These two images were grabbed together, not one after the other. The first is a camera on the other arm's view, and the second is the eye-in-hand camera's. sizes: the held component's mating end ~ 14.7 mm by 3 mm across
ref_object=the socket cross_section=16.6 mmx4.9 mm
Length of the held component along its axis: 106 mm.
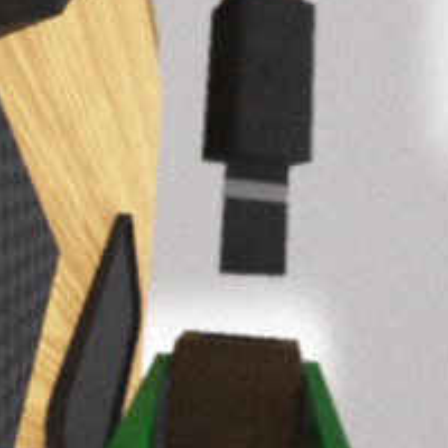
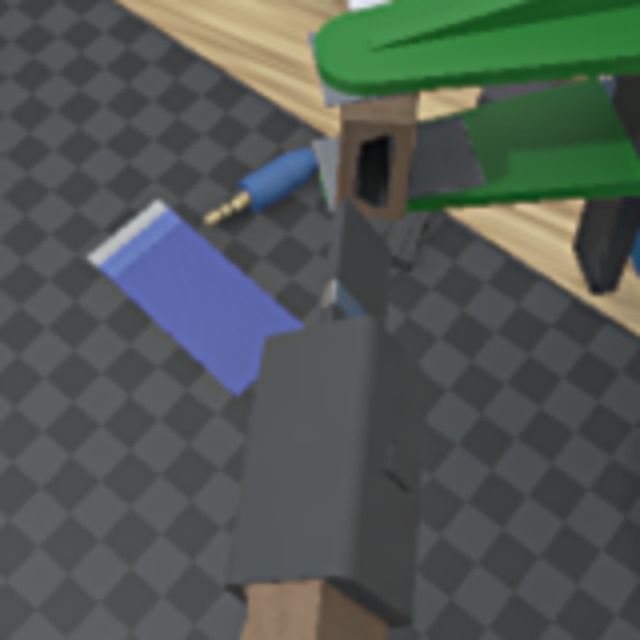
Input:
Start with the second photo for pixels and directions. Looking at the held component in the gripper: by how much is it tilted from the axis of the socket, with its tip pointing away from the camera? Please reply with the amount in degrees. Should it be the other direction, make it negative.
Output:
-1.4
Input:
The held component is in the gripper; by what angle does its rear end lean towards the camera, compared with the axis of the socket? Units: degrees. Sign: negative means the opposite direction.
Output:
-1.4
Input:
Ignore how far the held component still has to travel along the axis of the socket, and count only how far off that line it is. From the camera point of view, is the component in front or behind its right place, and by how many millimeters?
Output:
In front, 1 mm
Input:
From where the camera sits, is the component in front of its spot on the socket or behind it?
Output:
in front
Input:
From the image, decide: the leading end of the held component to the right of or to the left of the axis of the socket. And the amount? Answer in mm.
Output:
1 mm left
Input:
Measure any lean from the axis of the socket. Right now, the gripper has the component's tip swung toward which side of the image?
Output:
Right
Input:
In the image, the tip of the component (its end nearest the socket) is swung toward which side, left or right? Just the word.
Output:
right
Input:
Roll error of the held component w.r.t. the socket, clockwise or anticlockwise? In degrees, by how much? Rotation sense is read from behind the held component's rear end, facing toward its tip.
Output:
31.0° anticlockwise
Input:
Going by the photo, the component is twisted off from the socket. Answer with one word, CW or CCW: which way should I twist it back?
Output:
CW
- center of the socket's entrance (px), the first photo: [239, 337]
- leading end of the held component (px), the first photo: [250, 275]
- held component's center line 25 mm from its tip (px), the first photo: [256, 148]
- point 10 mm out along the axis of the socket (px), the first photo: [243, 282]
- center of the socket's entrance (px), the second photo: [373, 172]
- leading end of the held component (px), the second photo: [361, 226]
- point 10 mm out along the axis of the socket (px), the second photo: [370, 224]
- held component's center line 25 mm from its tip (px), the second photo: [344, 376]
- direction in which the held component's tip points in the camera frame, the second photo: [0.11, -0.83, 0.55]
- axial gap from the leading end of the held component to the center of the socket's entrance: 11 mm
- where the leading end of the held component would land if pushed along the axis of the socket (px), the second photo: [365, 166]
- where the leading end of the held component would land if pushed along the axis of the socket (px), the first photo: [245, 337]
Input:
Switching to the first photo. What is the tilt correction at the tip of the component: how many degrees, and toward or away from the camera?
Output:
2.0° away from the camera
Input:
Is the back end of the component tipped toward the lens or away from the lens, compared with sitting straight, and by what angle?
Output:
Away from the lens, 2.0°
